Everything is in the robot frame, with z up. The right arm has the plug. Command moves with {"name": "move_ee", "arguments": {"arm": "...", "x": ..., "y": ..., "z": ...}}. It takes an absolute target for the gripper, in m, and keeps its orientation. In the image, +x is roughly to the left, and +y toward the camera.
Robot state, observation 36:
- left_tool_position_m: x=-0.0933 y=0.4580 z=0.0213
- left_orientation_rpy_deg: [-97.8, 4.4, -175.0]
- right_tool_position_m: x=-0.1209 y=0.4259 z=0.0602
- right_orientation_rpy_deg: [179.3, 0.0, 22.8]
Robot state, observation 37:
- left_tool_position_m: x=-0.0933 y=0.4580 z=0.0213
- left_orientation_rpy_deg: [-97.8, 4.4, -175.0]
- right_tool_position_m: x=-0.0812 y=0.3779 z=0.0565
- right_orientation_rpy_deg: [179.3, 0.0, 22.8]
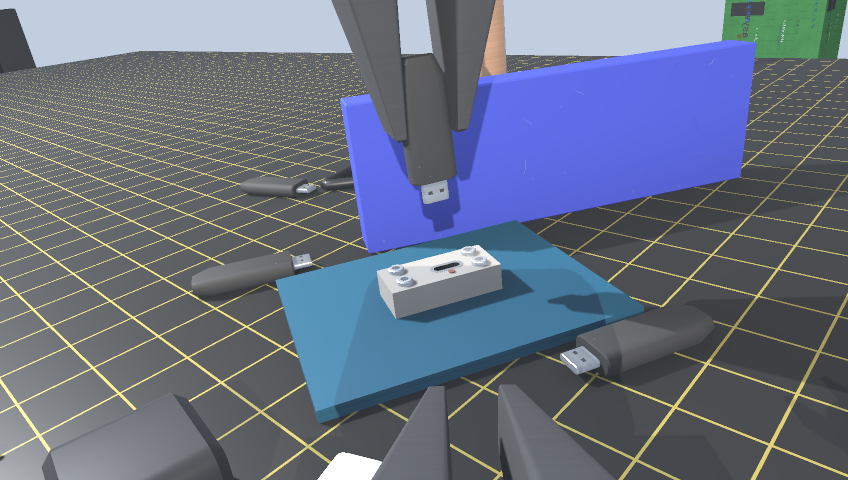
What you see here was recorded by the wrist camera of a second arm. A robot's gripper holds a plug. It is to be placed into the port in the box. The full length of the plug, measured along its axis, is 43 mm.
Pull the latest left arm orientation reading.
[-97.8, 4.4, -175.0]
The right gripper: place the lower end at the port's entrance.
{"name": "move_ee", "arguments": {"arm": "right", "x": -0.0825, "y": 0.3793, "z": 0.0343}}
